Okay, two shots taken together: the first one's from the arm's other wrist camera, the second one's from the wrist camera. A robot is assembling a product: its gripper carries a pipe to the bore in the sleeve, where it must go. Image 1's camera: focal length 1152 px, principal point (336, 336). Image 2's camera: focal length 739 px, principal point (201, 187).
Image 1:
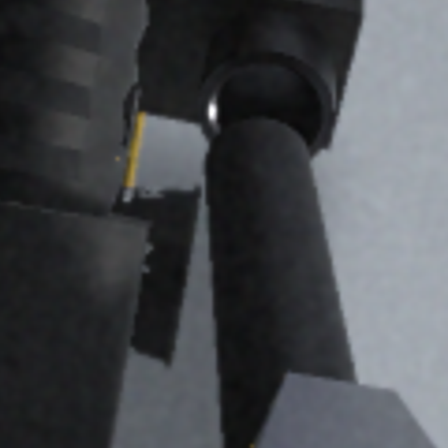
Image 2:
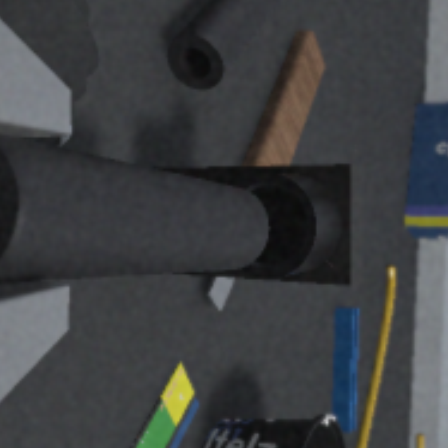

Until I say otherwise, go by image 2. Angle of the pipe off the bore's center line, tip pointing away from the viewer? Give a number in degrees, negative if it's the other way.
7
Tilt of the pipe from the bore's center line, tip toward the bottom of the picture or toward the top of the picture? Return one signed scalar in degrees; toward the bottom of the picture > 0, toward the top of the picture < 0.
3
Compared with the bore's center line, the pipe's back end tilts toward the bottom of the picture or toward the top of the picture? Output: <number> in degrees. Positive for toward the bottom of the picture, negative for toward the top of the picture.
-3
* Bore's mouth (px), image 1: (266, 114)
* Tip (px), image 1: (257, 166)
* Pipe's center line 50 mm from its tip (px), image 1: (282, 347)
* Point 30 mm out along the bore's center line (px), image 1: (257, 205)
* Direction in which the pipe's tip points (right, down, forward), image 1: [-0.12, -0.61, 0.78]
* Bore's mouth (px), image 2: (266, 225)
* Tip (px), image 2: (229, 228)
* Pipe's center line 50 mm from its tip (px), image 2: (114, 218)
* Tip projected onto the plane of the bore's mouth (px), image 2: (264, 225)
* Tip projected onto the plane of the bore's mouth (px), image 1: (262, 114)
